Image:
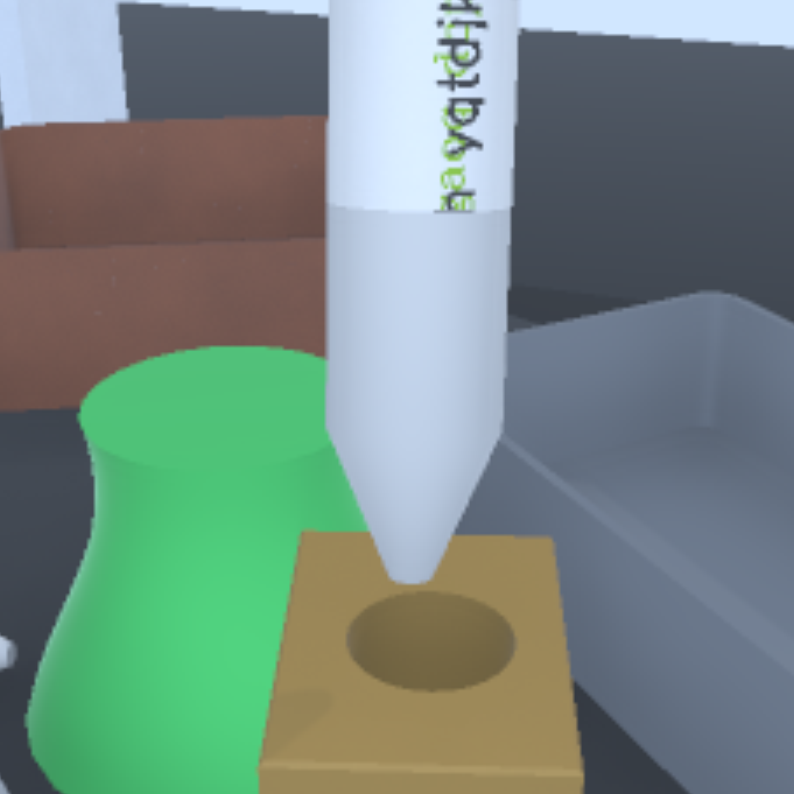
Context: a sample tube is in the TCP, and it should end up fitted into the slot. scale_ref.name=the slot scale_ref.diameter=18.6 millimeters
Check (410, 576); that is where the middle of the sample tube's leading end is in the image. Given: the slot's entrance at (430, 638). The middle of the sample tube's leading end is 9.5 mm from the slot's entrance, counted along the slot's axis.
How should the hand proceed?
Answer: Swing the sample tube's rear end 13° closer to the camera, pivoting on its leading end. Shift the sample tube 2.4 mm right and 2.2 mm farther from the camera. Then slide it straight in.
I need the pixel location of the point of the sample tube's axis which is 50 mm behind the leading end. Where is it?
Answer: (422, 85)
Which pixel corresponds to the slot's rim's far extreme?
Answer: (431, 591)
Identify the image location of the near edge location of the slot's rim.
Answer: (430, 691)
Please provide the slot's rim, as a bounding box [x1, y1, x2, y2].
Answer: [346, 591, 515, 691]
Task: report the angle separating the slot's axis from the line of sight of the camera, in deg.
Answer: 54°
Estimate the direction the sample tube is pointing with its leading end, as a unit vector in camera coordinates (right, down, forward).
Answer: [-0.02, 0.97, 0.23]
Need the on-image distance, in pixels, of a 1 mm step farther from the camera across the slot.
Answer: 5.4
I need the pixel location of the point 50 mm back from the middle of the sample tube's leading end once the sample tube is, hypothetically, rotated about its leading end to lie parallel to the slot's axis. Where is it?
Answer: (420, 100)
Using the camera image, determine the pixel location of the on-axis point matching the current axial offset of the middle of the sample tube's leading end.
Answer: (433, 565)
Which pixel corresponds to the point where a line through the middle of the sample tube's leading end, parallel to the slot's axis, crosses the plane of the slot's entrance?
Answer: (409, 650)
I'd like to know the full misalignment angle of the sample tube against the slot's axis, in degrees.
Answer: 13°
